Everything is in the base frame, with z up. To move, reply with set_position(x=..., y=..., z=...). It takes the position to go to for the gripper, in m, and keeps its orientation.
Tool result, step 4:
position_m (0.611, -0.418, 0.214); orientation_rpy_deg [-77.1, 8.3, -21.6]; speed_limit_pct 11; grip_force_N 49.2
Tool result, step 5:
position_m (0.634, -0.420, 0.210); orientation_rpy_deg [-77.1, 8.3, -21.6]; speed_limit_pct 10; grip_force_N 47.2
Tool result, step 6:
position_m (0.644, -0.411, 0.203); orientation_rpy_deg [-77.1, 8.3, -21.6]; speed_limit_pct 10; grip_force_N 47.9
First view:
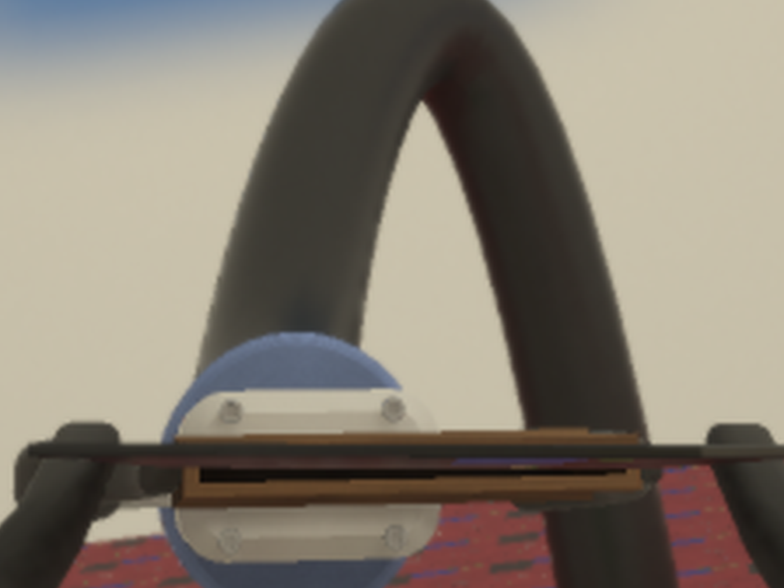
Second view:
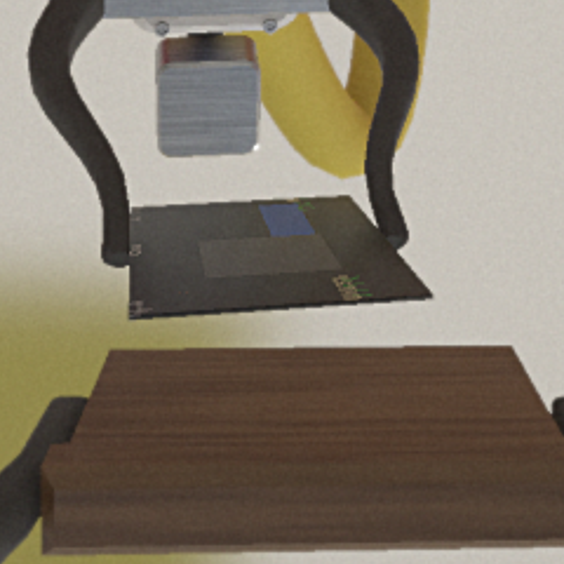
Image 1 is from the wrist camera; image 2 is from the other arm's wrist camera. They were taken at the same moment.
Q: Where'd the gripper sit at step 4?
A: (0.611, -0.418, 0.214)
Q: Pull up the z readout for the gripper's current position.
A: 0.203 m
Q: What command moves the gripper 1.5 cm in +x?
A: set_position(x=0.659, y=-0.411, z=0.203)
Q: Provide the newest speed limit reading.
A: 10%
